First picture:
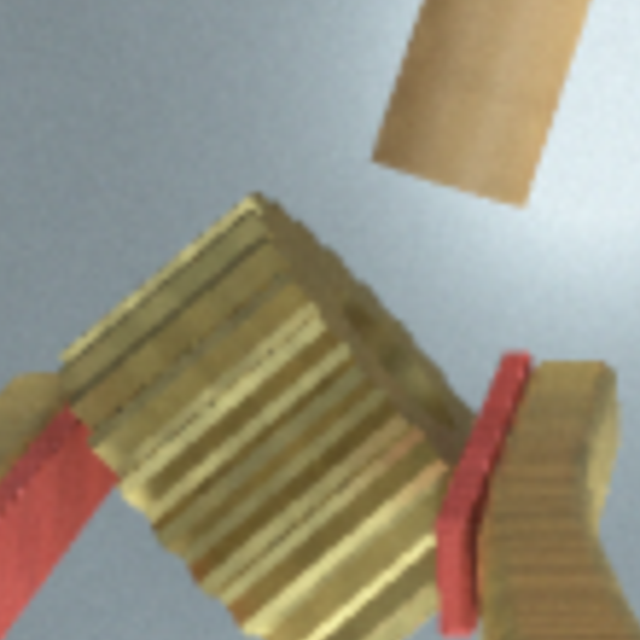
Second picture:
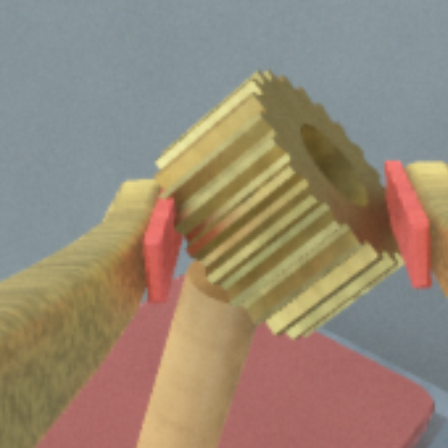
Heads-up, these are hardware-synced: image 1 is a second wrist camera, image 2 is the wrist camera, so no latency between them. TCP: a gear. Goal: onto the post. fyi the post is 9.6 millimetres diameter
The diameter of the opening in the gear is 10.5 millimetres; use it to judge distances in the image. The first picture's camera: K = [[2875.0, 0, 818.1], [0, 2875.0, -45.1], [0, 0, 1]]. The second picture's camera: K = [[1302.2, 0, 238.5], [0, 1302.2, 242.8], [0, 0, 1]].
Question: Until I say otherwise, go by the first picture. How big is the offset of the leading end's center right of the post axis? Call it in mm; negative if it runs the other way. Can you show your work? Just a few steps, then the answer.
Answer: Leading end at (394, 358), post at (447, 184)
Gap along the axis ≈ 9.9 mm
Pushed straight on, it lands at (449, 189)
Its miss has a component of 3.5 px right
Scale that way ≈ 17.38 px/mm
Offset = 3.5 / 17.38 = 0.2 mm
Answer: 0.2
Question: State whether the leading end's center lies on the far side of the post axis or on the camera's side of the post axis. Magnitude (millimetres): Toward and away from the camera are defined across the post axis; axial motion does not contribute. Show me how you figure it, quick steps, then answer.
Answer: The first picture: leading end at (394, 358), post at (447, 184)
The second picture: leading end at (237, 242), post at (228, 280)
Let g be the gap along the axis, d the offset away from the first picture's camera, and s the offset to the right in the first picture
s ≈ 0.2 mm
In the first picture it looks 10.1 mm out along the axis: 1.0 g - 0.02 d = 10.1
In the second picture it looks 4.1 mm out along the axis: 0.85 g + 0.52 d = 4.1
Solving: g = 9.9 mm, d = -8.4 mm
Answer: 8.4 mm to the camera's side
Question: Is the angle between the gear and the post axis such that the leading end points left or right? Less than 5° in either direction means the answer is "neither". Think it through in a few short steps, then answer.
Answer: Leading end at (394, 358)
10 mm back along its center line: (256, 475)
If it were straight, that would be at (338, 531)
The difference has a component of 95.2 px left
At about 18.05 px/mm, that's 95.2 / 18.05 = 5.3 mm
Its tail end leans asin(5.3 / 10) = 32° that way, so its leading end points right
Answer: Right
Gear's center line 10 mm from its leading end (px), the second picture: (308, 185)
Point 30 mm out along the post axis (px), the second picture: (301, 42)
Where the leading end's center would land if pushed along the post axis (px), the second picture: (214, 317)
